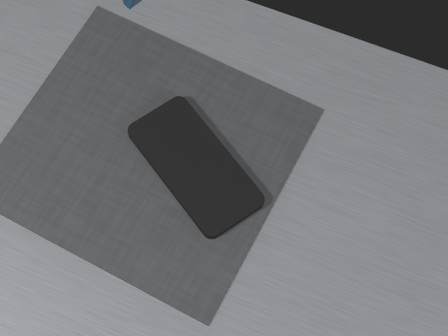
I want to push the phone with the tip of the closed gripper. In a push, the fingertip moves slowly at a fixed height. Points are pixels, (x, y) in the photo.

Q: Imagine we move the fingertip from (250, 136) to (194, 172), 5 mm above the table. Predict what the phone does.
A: It slides, and turns clockwise by about 5° (seen from above).
